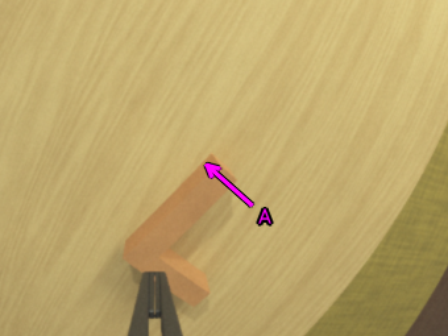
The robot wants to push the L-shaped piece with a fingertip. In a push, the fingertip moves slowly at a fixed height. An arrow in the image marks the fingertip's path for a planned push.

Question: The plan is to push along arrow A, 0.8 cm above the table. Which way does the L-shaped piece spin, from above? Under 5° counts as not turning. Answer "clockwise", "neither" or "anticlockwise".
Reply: anticlockwise
